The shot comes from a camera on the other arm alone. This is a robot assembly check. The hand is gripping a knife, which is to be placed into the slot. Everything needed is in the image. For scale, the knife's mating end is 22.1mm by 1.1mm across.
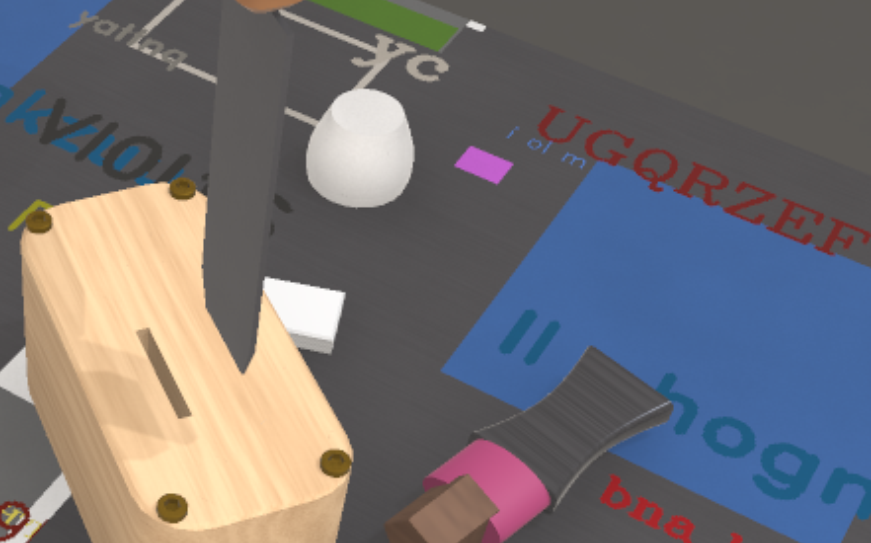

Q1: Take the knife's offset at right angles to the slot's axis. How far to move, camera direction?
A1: 10 mm away from the camera.
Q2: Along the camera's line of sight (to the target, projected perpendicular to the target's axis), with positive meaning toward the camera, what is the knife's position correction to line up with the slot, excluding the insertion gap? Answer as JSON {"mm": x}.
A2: {"mm": -10}
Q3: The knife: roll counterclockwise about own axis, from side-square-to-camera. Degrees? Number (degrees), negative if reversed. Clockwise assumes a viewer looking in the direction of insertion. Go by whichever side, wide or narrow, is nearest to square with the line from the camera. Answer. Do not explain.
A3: 26
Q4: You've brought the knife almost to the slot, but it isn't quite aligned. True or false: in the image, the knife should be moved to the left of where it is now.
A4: True
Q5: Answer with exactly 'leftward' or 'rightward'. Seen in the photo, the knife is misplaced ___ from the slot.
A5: rightward
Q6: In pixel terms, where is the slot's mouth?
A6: (163, 372)
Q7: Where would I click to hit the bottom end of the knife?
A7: (224, 340)
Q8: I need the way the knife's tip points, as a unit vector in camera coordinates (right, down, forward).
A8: [0.00, 0.61, 0.79]
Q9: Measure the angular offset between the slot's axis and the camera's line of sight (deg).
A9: 42 degrees
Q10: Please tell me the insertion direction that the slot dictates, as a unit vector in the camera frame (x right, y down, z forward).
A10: [-0.01, 0.61, 0.79]
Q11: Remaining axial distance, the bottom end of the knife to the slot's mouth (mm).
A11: 21 mm
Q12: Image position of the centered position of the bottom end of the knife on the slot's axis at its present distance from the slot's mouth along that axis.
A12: (167, 296)
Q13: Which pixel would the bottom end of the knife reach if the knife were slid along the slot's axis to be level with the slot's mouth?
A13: (217, 415)
